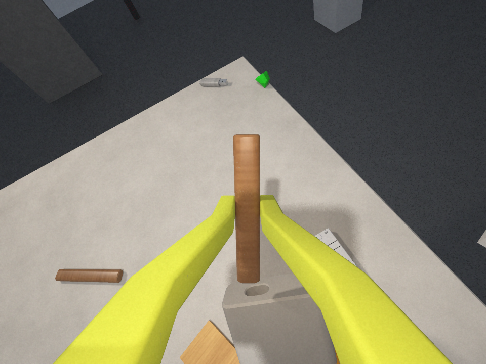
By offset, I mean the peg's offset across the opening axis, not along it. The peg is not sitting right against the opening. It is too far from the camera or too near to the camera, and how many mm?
Too near to the camera, by 15 mm.
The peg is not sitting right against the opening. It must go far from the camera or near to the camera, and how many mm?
Far from the camera, by 15 mm.
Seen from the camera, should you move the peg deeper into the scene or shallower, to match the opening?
Deeper
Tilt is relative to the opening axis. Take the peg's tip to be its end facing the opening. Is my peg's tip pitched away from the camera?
Yes.
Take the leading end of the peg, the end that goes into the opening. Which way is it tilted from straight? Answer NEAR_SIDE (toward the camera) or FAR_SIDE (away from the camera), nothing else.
FAR_SIDE
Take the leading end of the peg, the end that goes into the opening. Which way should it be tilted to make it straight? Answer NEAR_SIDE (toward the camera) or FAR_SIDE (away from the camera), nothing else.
NEAR_SIDE
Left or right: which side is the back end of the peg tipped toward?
Right
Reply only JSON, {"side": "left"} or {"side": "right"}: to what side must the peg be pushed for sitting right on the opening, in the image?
{"side": "right"}
